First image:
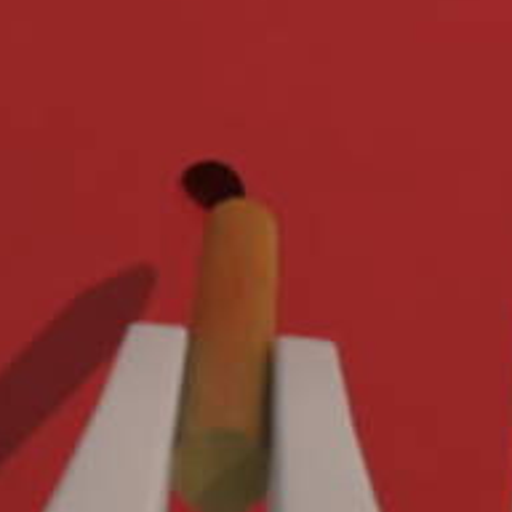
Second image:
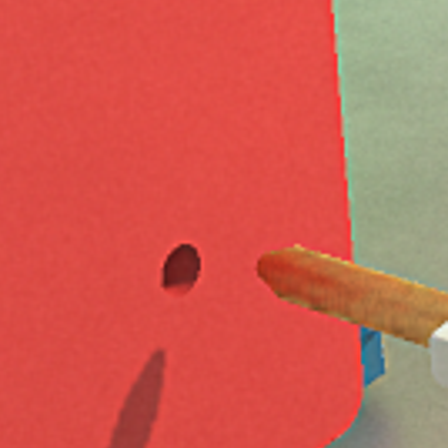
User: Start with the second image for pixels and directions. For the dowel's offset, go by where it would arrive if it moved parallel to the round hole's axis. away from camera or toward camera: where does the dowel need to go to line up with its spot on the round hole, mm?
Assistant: toward camera, 2.2 mm
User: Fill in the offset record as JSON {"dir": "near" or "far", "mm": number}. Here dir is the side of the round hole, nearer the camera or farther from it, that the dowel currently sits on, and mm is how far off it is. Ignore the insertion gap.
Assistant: {"dir": "far", "mm": 2.2}
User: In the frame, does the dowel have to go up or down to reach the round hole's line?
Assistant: It has to go down in the frame.
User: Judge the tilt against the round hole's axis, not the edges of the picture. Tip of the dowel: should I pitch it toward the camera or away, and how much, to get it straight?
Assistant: Away, 4°
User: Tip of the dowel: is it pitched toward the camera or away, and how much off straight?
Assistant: Toward, 4°
